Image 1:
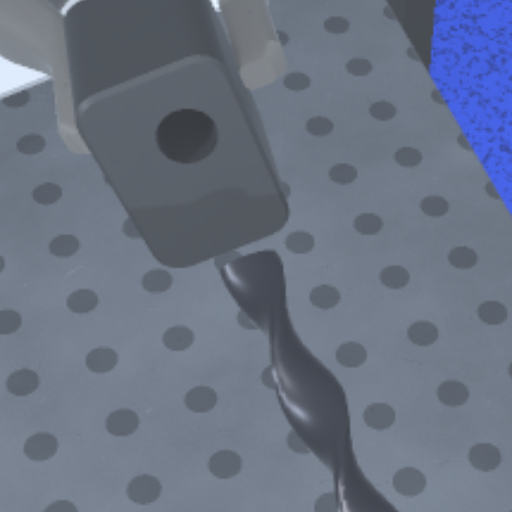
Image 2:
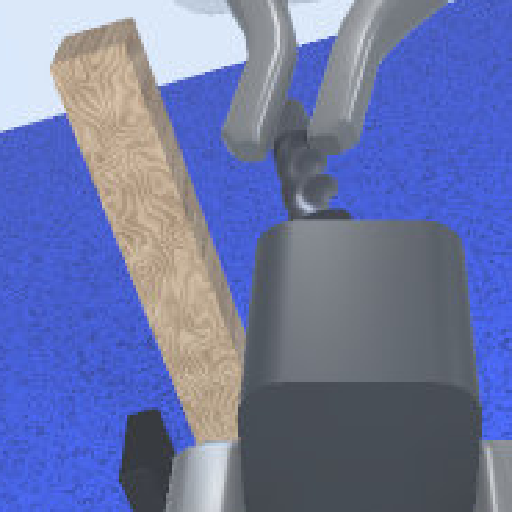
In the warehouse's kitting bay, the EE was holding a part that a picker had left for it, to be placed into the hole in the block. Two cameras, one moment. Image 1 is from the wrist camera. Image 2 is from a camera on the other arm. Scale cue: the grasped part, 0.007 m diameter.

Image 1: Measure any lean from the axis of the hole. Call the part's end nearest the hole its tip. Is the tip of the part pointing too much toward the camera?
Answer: Yes

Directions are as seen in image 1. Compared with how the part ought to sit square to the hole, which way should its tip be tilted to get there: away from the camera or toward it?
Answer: Away from the camera

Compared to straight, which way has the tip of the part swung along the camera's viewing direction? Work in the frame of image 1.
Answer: Toward the camera

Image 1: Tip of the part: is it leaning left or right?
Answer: Left.

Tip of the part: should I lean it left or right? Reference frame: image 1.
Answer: Right.

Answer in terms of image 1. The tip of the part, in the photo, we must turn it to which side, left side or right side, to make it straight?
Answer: right

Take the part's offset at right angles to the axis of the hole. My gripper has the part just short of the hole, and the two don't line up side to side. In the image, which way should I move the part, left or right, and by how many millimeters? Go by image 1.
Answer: Left, 3 mm

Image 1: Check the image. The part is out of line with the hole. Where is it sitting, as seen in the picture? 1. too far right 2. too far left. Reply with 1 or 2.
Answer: 1

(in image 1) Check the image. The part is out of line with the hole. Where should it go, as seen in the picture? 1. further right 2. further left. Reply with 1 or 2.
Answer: 2

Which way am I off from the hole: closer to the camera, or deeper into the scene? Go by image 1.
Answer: Deeper into the scene.

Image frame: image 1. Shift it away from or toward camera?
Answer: Toward

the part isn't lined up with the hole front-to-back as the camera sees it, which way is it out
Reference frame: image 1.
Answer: back, away from the camera
